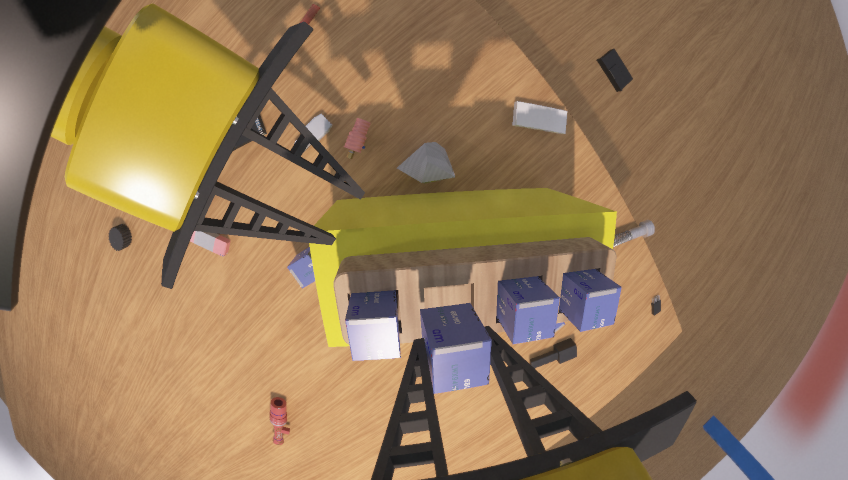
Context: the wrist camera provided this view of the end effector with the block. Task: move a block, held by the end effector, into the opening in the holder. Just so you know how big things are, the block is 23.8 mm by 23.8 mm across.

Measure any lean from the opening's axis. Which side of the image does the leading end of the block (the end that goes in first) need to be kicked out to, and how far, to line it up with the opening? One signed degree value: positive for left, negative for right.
-2°
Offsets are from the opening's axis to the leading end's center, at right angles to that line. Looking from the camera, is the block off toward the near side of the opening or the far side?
Near side
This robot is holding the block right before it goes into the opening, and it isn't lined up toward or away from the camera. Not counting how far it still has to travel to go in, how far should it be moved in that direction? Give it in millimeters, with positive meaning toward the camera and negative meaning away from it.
-3.3 mm
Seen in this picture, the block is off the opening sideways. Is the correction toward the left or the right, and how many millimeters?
Toward the right, 4.8 mm
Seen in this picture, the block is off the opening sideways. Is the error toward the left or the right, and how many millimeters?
Toward the left, 4.8 mm
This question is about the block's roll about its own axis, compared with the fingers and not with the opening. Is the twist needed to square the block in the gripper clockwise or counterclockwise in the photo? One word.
counterclockwise
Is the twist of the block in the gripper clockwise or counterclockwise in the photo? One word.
clockwise
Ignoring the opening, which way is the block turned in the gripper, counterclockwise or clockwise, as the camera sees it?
It's turned clockwise in the gripper.
